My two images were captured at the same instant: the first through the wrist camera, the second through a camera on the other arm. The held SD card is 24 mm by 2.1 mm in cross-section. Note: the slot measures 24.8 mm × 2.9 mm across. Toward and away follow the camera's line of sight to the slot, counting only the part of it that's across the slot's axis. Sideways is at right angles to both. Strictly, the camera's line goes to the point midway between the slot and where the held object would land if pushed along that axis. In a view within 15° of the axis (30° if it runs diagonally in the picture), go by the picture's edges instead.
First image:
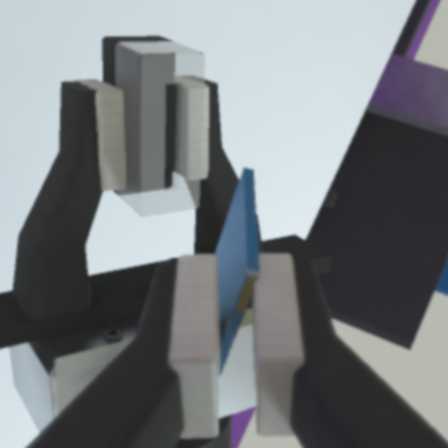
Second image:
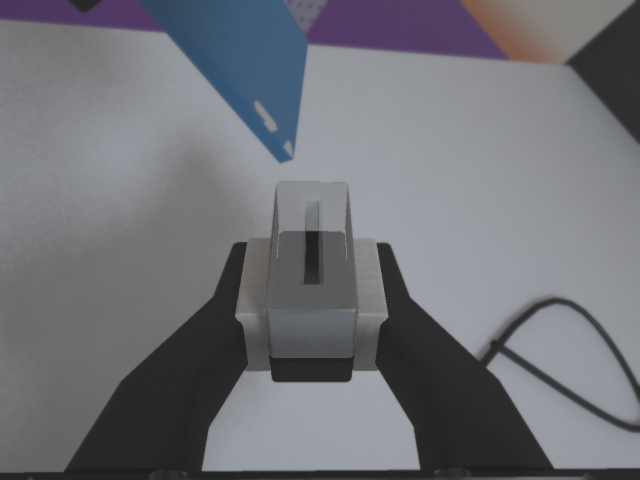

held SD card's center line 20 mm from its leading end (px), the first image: [232, 281]
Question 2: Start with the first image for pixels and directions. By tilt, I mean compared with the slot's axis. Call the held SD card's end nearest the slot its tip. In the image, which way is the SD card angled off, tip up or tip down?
Tip up
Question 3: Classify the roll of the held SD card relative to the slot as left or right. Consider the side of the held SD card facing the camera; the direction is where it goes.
right
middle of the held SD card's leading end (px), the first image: [232, 217]
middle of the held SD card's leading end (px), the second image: [296, 98]
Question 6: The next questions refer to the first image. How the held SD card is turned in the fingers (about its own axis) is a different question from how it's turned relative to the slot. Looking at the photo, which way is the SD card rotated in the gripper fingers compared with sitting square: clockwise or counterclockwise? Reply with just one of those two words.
clockwise
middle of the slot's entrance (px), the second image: [312, 236]
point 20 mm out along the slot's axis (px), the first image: [214, 164]
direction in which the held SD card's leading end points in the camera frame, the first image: [-0.03, -0.65, 0.76]
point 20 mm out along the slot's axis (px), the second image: [312, 148]
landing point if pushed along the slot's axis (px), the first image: [162, 167]
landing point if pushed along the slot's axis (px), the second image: [299, 260]
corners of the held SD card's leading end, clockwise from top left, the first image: [243, 166], [254, 168], [222, 263], [212, 261]
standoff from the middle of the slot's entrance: 32.3 mm
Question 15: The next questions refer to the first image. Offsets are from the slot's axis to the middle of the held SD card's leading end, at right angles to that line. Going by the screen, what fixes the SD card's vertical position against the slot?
Bring it higher
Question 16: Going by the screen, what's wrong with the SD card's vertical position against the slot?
It's low
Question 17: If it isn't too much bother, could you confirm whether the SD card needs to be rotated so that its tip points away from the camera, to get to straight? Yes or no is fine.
No
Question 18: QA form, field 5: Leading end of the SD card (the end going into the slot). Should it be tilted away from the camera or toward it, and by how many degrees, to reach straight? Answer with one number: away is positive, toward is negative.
-18°
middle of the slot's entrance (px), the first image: [172, 138]
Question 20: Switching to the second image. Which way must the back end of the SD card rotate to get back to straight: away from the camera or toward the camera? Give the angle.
Away from the camera, 13°
